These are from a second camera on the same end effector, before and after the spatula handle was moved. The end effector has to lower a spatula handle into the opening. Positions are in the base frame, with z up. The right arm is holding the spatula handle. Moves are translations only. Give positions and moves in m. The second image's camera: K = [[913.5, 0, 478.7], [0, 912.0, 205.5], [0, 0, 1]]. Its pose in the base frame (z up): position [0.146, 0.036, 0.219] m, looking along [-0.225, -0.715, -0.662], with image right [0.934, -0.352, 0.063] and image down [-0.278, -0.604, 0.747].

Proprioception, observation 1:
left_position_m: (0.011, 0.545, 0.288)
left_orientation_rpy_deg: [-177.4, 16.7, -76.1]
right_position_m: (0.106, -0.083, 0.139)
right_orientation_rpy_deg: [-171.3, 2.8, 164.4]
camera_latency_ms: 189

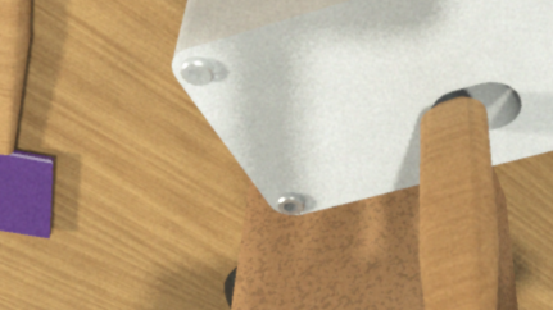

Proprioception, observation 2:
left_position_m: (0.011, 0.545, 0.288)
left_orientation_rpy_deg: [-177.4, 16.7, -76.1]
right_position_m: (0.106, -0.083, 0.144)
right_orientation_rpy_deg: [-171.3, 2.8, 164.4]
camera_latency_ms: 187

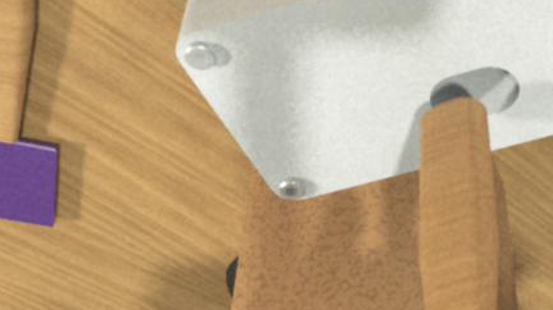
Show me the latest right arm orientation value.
[-171.3, 2.8, 164.4]
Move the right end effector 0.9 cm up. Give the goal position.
(0.106, -0.083, 0.153)
